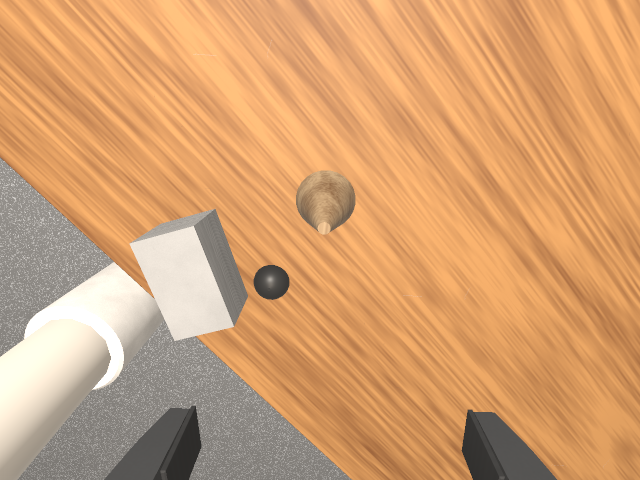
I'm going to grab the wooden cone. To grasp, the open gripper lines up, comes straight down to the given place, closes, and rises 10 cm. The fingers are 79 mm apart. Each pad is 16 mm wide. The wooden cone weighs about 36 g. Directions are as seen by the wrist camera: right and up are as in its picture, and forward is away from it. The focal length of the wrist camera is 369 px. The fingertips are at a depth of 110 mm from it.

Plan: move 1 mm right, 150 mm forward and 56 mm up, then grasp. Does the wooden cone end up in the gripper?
No

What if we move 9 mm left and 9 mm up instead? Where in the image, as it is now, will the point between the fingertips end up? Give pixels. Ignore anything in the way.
(300, 399)

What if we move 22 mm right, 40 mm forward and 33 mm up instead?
(381, 297)

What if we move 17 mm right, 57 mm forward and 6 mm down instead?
(364, 378)

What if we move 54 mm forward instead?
(326, 366)

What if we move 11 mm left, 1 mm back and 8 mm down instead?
(292, 456)

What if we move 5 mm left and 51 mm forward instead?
(316, 368)

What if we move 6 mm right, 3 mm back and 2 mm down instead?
(351, 439)

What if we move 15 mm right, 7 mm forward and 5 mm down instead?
(376, 431)
